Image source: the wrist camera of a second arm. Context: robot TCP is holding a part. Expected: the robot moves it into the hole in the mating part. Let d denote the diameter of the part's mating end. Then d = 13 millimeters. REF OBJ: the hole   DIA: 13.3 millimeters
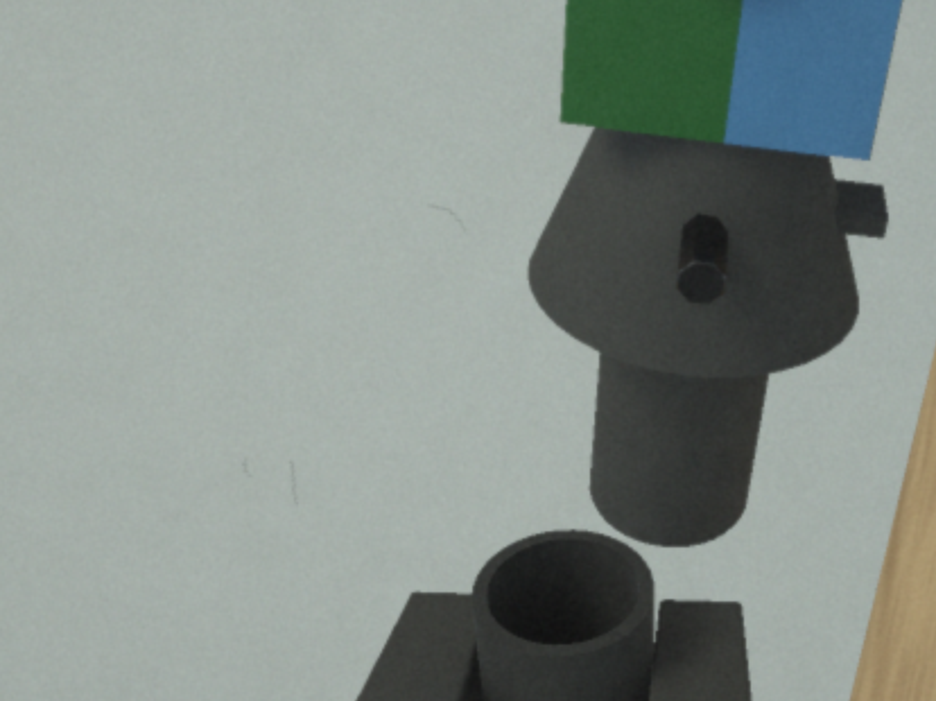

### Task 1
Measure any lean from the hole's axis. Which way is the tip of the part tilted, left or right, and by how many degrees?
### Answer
Left, 5 degrees
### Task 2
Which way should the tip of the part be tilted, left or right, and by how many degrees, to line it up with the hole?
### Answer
Right, 5 degrees
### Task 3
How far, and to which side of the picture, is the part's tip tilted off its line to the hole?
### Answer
5° to the left
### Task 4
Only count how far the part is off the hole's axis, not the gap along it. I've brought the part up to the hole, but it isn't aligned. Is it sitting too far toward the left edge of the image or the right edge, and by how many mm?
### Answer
The right edge, 9.1 mm
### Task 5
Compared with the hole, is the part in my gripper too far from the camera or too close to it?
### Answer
It's too close to the camera.
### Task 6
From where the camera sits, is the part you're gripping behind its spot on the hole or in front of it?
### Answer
In front
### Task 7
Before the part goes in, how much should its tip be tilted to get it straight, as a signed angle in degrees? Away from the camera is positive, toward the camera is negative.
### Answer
-2°
